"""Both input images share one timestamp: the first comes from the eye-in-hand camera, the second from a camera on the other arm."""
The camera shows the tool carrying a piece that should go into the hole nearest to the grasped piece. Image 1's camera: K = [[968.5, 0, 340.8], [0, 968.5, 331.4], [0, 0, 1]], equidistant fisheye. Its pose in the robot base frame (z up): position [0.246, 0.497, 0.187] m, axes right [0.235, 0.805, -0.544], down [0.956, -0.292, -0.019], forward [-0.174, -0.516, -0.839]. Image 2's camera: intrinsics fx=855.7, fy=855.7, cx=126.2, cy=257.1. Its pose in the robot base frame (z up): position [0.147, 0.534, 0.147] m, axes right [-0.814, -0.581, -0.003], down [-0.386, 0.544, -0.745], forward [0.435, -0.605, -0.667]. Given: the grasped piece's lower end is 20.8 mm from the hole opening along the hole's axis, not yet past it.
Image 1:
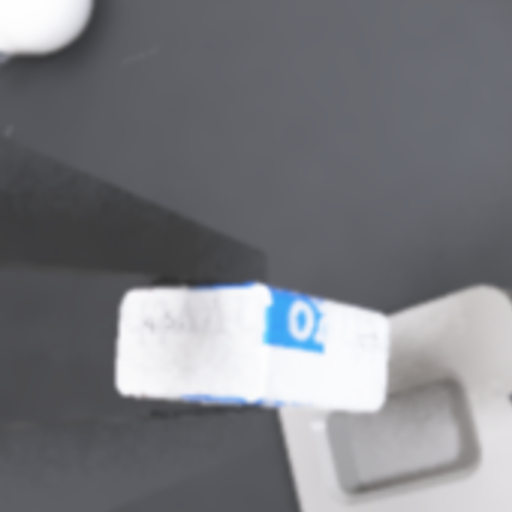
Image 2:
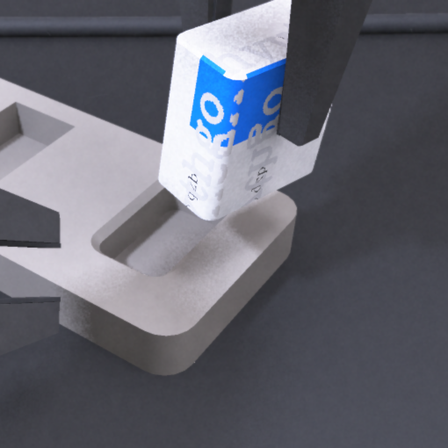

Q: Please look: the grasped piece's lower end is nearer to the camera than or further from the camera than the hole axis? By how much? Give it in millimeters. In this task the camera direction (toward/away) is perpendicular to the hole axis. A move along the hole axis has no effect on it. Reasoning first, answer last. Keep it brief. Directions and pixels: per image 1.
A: Image 1: leading end at x=313, y=361, hole at x=393, y=439
Image 2: leading end at x=236, y=175, hole at x=166, y=220
Let g be the gap along the axis, d the offset away from image 1's camera, and s the offset downward in image 1
s ≈ -16.8 mm
In image 1 it looks 12.8 mm out along the axis: 0.5 g + 0.86 d + 0.07 s = 12.8
In image 2 it looks 10.7 mm out along the axis: 0.77 g + 0.46 d + 0.43 s = 10.7
Solving: g = 20.8 mm, d = 4.2 mm
Answer: Further, 4.2 mm
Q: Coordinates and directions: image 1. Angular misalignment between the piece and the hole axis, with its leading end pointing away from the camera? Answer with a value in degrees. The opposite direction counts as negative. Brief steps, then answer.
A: If it were straight, the piece would be seen about 35° from end-on
It's seen about 36° from end-on
Its rear end leans 36 - 35 = 1° further from the camera, so its leading end points nearer to the camera
Answer: -1
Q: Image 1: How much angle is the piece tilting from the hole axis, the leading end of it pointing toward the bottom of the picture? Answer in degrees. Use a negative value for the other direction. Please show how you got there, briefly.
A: Leading end at x=313, y=361
30 mm back along its center line: x=208, y=345
If it were straight, that would be at x=211, y=362
The difference has a component of 17.1 px toward the top of the picture
At about 5.96 px/mm, that's 17.1 / 5.96 = 2.9 mm
Its rear end leans asin(2.9 / 30) = 6° that way, so its leading end points toward the bottom of the picture
Answer: 6
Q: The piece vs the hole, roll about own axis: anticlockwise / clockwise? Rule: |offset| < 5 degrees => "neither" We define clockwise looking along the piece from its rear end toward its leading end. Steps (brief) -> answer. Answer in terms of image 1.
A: Across its leading end, its midline runs from x=311, y=405 to x=316, y=317
Matched to the hole, that would run from x=321, y=404 to x=306, y=319
So it's rolled about 16° clockwise
Answer: Clockwise
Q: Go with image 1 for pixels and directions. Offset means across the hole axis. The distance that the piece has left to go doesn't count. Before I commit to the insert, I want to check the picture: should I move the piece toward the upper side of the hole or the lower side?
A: Move it toward the lower side in the picture.
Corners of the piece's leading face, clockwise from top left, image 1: x=252, y=319, x=387, y=316, x=382, y=408, x=246, y=402
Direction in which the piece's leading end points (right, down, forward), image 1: [0.56, 0.11, 0.82]
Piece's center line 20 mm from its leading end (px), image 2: x=252, y=100
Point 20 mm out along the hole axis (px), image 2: x=169, y=153
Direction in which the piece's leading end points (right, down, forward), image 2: [-0.08, 0.70, 0.71]
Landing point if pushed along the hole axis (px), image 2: x=229, y=245
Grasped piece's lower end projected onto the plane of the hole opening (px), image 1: x=369, y=360
